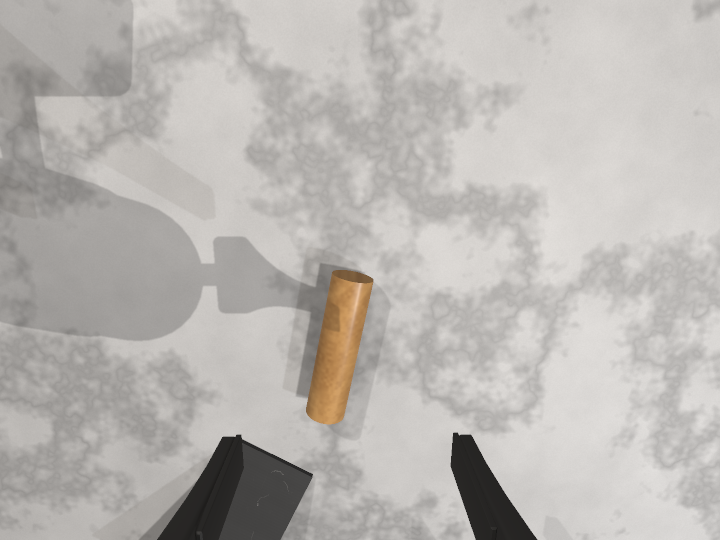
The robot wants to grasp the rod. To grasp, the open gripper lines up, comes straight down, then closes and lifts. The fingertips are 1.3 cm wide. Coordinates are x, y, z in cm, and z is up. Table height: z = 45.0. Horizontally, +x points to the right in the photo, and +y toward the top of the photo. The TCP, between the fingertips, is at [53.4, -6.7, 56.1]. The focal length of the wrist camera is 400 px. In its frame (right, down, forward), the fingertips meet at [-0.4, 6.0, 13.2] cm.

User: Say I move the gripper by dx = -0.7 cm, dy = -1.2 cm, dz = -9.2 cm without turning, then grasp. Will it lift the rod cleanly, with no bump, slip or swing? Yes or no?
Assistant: No

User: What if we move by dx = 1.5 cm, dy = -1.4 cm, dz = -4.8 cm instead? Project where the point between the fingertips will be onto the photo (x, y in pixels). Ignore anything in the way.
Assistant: [381, 404]

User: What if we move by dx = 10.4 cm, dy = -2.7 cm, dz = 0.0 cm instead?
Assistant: [641, 509]

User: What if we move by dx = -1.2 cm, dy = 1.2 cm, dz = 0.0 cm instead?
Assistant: [309, 419]

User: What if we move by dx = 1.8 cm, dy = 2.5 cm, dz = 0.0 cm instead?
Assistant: [403, 382]

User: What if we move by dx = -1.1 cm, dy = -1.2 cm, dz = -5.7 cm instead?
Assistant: [325, 390]

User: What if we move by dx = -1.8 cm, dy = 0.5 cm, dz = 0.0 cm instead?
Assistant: [292, 436]

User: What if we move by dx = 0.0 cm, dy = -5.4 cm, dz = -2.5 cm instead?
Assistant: [349, 519]

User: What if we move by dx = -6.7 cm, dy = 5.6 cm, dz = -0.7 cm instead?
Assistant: [128, 283]
